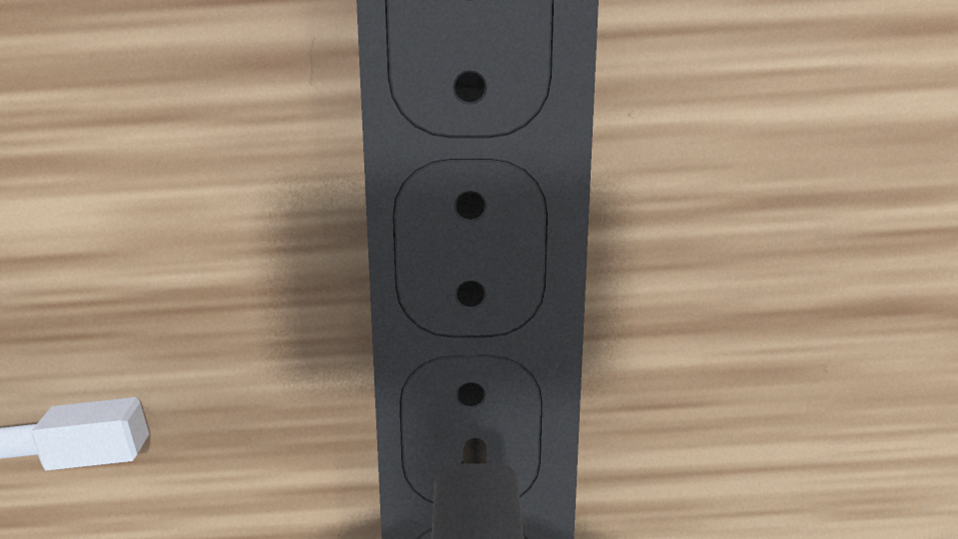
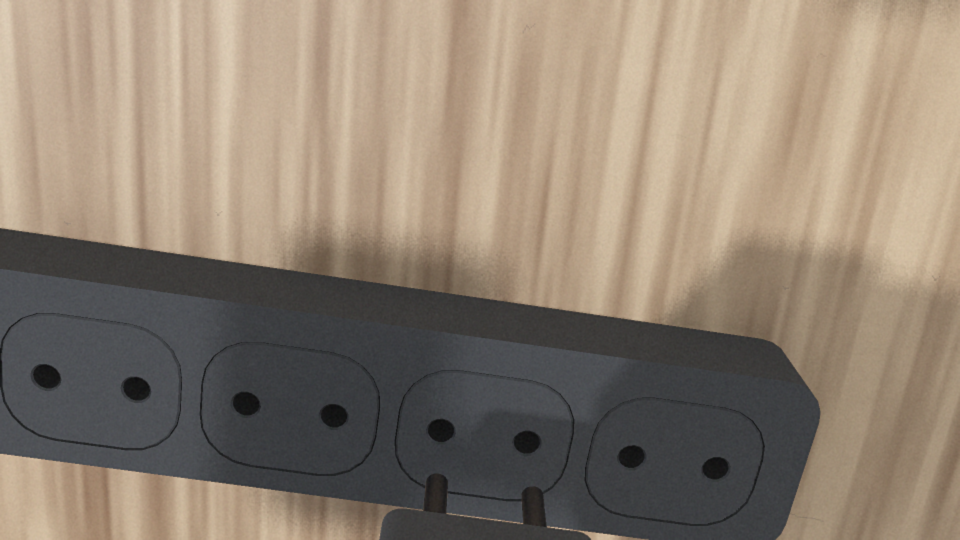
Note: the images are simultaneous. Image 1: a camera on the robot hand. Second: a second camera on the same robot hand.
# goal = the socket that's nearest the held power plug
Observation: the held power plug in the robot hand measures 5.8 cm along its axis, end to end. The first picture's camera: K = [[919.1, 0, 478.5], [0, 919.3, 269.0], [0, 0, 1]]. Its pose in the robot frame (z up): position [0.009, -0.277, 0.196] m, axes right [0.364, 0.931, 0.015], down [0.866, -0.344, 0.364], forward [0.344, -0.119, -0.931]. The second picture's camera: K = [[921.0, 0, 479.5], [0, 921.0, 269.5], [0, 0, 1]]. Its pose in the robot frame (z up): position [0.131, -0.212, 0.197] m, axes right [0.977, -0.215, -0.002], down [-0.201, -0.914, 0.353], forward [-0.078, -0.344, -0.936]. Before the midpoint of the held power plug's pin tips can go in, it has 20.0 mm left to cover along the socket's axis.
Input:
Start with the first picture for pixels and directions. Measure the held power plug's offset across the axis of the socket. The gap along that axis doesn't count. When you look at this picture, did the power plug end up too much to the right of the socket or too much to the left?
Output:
right
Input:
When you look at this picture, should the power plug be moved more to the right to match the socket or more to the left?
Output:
left
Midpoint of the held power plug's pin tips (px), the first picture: [475, 487]
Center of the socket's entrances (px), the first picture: [471, 434]
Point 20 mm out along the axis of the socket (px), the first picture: [471, 487]
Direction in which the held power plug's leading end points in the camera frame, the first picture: [-0.01, -0.36, 0.93]
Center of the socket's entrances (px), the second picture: [484, 437]
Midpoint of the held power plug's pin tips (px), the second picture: [484, 487]
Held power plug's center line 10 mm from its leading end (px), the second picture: [484, 518]
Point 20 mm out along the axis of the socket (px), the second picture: [484, 490]
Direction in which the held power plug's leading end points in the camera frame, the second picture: [0.00, -0.35, 0.94]
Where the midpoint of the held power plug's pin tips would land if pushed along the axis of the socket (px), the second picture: [484, 435]
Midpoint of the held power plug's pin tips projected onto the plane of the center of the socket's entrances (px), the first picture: [474, 433]
